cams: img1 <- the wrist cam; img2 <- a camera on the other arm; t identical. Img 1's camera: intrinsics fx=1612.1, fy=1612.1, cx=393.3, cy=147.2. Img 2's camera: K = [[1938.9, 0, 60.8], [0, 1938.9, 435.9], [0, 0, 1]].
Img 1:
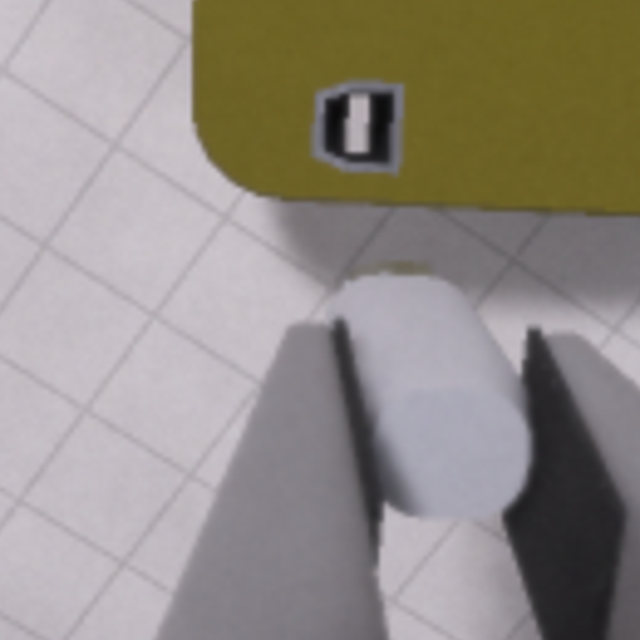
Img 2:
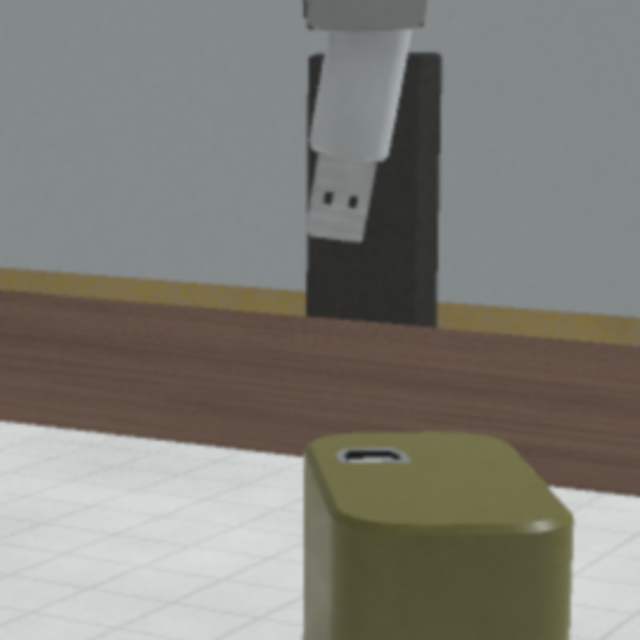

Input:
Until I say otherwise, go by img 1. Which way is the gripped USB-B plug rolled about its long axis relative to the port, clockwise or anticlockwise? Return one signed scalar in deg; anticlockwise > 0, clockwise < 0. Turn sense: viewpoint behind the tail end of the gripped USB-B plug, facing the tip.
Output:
-3
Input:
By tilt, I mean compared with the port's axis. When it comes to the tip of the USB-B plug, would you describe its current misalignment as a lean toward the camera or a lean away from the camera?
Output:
Away
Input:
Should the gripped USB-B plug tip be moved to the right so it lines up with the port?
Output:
No
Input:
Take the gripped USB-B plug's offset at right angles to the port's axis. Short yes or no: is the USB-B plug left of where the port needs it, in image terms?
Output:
No
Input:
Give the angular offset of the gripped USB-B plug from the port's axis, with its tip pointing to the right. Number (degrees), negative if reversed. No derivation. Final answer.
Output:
-6
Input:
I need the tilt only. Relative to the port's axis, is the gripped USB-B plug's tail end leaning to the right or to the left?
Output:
Right
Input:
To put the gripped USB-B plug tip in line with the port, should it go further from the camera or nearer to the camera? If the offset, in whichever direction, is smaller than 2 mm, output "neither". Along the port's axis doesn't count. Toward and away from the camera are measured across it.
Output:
Nearer
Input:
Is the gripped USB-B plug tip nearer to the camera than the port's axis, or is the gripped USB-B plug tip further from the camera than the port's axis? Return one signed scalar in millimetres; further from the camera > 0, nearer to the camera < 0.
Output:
+6.5
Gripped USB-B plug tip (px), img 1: (383, 303)
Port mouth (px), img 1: (357, 126)
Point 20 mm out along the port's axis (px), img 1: (353, 186)
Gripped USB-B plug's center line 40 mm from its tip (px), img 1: (447, 449)
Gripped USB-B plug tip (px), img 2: (332, 234)
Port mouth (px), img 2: (371, 455)
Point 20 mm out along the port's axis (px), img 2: (373, 322)
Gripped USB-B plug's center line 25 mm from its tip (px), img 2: (364, 60)
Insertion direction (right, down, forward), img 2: [0.02, 0.98, 0.20]
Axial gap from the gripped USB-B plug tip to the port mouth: 33.5 mm
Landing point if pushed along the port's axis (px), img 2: (330, 460)
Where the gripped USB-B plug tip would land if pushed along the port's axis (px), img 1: (385, 184)
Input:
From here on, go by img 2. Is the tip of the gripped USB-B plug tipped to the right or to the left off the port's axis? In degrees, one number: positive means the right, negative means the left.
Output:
-10
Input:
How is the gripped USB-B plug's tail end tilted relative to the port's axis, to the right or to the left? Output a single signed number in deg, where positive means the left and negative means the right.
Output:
-10
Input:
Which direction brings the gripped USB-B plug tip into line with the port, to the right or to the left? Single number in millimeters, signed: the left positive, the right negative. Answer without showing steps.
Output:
-6.1
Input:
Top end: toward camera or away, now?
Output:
toward
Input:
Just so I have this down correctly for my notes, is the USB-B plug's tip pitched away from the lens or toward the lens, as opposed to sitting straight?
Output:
Away
